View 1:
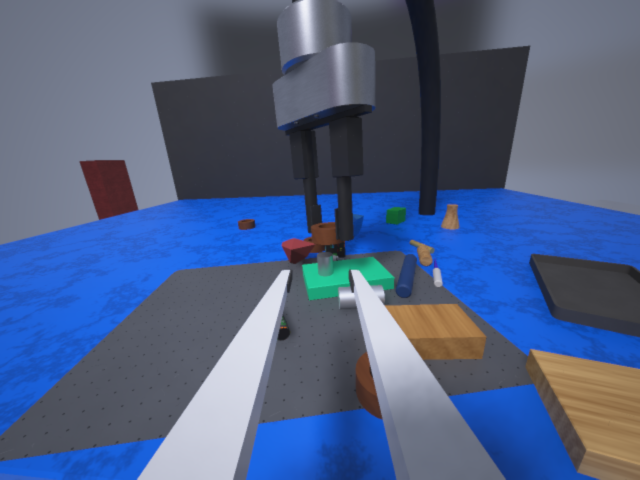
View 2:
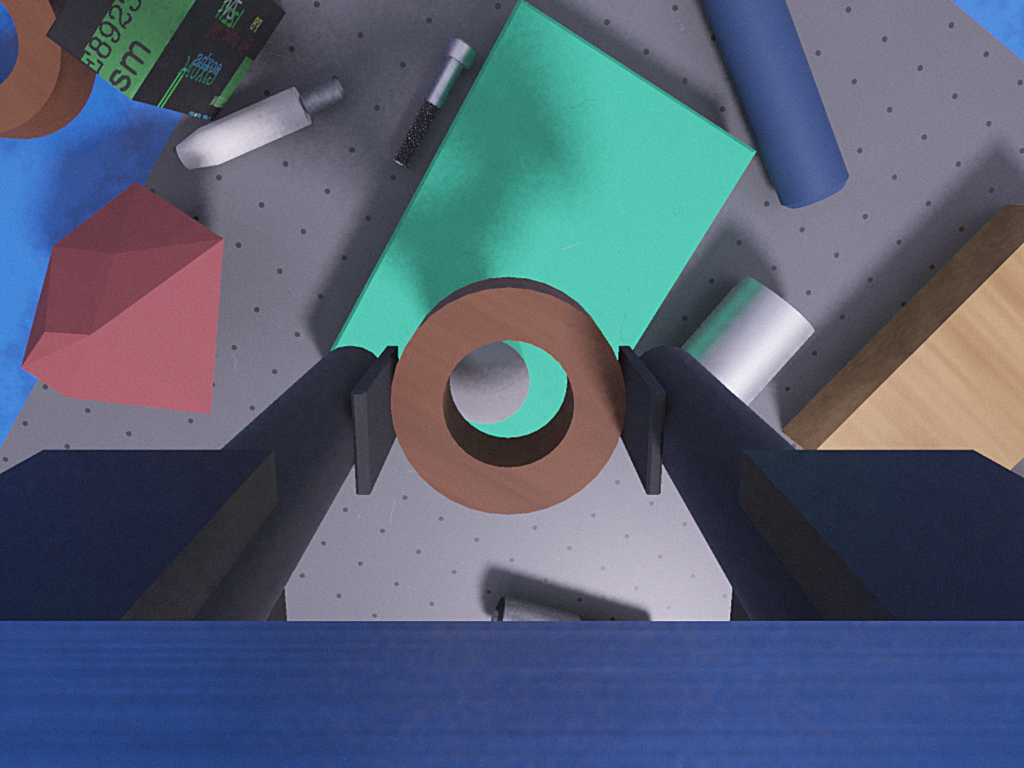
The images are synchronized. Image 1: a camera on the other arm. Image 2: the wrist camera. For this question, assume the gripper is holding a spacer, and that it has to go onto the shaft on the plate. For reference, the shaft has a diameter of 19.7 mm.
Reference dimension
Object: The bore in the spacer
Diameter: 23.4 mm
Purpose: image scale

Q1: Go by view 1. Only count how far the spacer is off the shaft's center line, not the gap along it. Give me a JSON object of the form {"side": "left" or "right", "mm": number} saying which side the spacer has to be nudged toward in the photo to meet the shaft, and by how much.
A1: {"side": "left", "mm": 6.2}

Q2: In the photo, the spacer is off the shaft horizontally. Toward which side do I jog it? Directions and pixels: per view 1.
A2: The left side

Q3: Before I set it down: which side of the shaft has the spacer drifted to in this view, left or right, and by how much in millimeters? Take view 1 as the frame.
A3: Right, 6.2 millimeters

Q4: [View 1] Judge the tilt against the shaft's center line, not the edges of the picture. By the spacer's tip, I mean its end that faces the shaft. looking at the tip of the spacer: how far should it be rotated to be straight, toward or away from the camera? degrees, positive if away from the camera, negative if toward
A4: +2°

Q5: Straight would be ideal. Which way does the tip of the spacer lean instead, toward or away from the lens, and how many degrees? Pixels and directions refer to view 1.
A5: Toward the lens, 2°

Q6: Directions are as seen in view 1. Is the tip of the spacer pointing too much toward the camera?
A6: Yes

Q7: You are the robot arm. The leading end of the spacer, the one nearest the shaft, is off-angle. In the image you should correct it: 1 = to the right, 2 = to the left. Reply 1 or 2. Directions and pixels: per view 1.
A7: 2
